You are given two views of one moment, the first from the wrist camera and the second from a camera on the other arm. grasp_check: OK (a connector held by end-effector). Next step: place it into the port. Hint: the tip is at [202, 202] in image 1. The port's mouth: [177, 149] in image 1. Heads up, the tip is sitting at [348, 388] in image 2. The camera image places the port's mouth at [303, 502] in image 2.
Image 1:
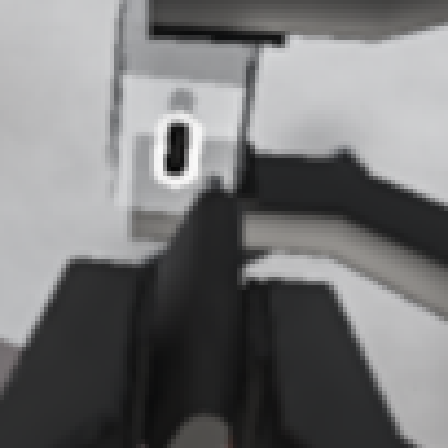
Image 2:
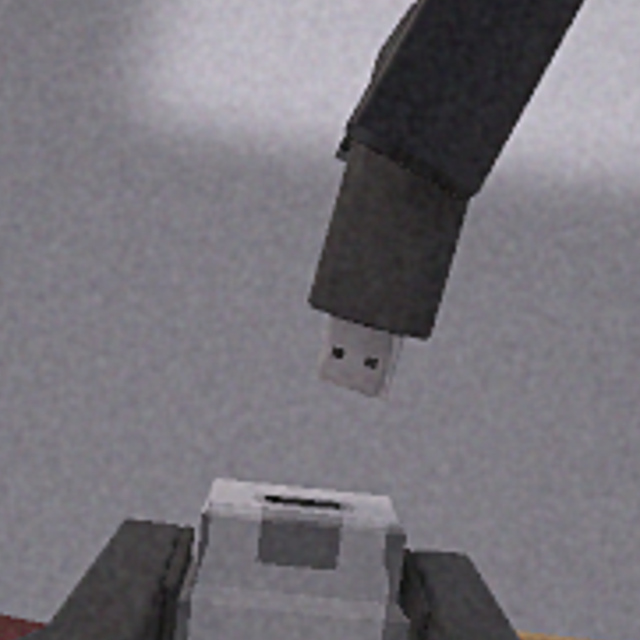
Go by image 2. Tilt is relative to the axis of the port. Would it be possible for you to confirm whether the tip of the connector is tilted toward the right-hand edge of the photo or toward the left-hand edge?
It is tilted toward the left-hand edge.

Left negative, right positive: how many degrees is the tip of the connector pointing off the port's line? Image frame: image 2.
-9°

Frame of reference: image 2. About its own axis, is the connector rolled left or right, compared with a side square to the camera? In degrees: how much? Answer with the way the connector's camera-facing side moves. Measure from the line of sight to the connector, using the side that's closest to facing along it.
15 degrees left

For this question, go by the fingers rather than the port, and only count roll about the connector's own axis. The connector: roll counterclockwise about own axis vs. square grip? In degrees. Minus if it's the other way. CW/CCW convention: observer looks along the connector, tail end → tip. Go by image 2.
-20

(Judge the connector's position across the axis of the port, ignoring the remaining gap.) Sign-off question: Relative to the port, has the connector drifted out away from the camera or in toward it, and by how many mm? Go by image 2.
In toward the camera, 3.2 mm

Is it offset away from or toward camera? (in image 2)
Toward

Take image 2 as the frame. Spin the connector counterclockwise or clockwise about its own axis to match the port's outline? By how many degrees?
20 degrees counterclockwise

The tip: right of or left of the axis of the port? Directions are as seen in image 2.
Right
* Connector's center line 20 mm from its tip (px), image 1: [197, 306]
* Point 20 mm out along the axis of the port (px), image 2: [325, 321]
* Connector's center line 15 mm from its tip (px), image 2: [388, 249]
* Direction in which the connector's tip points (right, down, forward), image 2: [-0.27, 0.95, 0.16]
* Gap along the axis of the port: 13.5 mm
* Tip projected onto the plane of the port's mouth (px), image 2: [333, 513]
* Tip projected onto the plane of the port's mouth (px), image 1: [206, 132]
